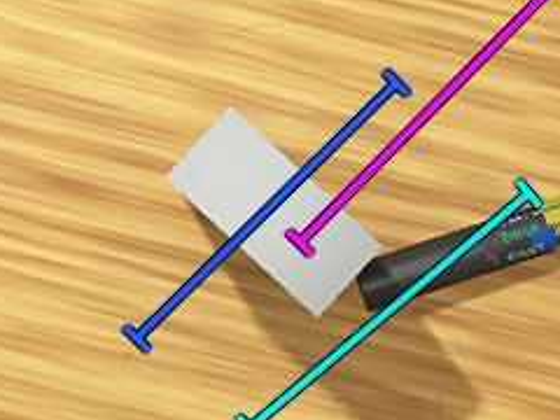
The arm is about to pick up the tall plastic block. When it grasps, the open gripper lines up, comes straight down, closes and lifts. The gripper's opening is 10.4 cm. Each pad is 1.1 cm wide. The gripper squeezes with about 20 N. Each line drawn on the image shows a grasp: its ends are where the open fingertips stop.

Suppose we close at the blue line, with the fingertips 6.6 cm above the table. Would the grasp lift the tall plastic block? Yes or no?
Yes
